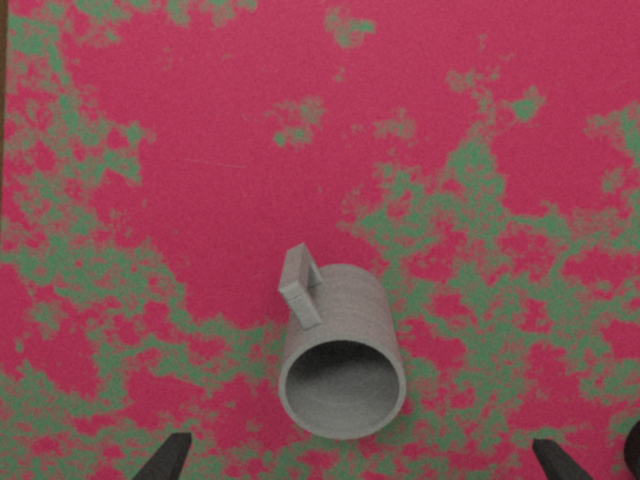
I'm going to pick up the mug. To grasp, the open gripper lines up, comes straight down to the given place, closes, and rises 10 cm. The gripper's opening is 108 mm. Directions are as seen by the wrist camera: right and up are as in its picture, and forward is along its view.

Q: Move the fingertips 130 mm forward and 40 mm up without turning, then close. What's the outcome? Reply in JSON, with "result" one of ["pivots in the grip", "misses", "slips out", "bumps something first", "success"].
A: {"result": "success"}

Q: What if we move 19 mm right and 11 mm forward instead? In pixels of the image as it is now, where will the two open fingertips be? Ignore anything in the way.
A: (255, 423) and (575, 429)
